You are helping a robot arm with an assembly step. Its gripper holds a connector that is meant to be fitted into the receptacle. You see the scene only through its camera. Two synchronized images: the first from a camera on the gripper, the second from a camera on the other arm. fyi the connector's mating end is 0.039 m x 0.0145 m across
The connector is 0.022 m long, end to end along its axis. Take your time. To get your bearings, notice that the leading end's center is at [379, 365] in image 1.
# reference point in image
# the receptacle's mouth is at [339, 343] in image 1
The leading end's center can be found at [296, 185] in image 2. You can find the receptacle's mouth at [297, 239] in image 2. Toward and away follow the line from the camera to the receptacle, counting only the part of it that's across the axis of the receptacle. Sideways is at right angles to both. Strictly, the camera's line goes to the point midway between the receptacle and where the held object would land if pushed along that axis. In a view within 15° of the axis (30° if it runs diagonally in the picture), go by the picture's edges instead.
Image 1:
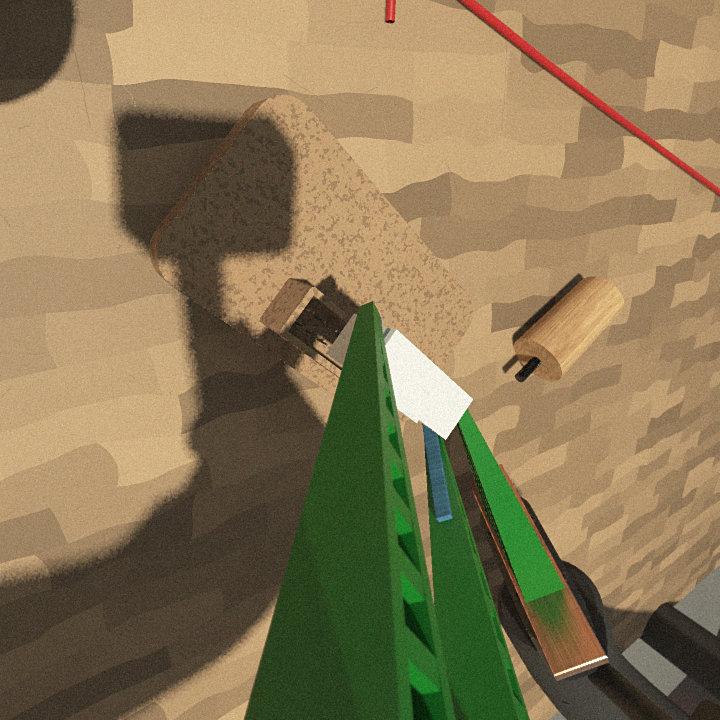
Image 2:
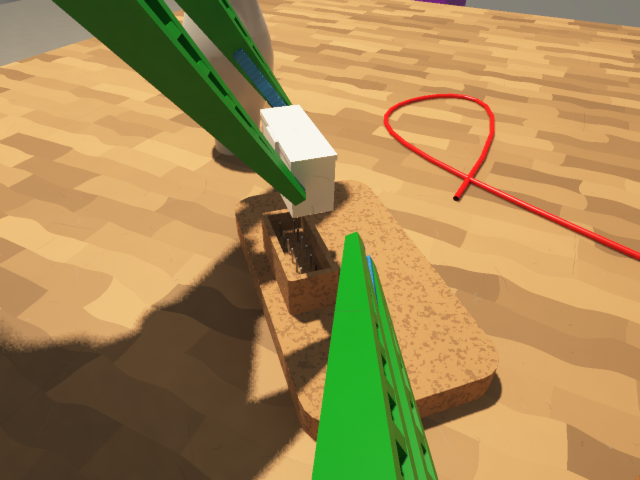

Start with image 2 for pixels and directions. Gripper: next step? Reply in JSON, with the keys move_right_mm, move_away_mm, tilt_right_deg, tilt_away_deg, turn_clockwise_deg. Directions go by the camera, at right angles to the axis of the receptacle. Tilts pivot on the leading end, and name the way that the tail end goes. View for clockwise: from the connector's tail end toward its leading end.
{"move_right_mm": -0.1, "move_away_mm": 0.0, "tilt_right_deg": 0, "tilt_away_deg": 0, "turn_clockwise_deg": 0}
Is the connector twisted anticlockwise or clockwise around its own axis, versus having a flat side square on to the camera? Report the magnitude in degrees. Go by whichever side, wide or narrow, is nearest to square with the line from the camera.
16° anticlockwise
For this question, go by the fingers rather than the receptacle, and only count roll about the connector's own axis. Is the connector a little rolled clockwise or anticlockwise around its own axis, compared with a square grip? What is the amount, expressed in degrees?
17° anticlockwise
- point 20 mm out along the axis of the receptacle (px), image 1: [369, 360]
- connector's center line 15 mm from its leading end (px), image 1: [408, 381]
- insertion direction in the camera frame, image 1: [-0.53, -0.30, 0.79]
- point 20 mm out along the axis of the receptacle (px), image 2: [296, 198]
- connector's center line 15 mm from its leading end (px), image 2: [295, 148]
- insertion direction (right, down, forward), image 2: [-0.02, 0.77, 0.63]
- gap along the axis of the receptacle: 26 mm
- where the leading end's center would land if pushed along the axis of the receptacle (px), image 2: [297, 239]
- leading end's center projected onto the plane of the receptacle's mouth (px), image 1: [339, 343]
